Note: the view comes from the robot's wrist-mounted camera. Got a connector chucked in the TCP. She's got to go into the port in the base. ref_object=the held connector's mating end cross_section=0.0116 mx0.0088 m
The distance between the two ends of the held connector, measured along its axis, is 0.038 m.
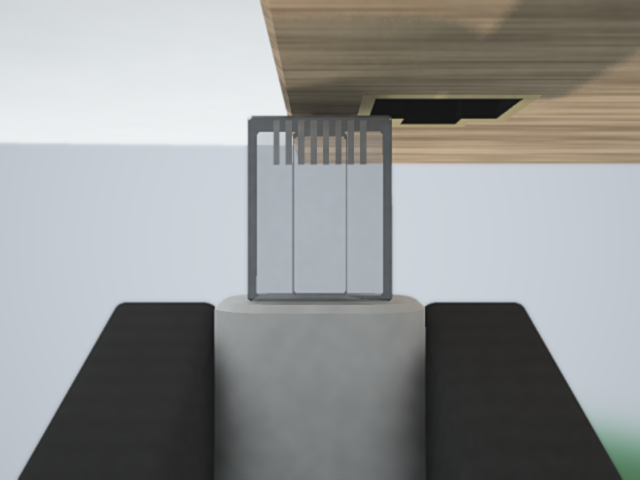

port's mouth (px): [440, 108]
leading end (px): [319, 124]
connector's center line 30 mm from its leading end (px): [320, 474]
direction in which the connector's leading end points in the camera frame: [0.00, -1.00, 0.02]
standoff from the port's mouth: 1.4 mm
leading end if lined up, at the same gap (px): [440, 125]
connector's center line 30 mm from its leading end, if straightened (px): [319, 474]
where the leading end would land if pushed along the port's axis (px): [319, 107]

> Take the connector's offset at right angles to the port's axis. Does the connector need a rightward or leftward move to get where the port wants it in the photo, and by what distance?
Rightward, 10.4 mm

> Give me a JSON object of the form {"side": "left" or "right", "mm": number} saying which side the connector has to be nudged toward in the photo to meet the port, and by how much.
{"side": "right", "mm": 10.4}

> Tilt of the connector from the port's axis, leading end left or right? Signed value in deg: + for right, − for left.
0

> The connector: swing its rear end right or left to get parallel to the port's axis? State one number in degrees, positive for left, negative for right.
0

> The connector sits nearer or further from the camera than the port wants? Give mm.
Nearer, 1.6 mm.

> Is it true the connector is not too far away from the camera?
Yes
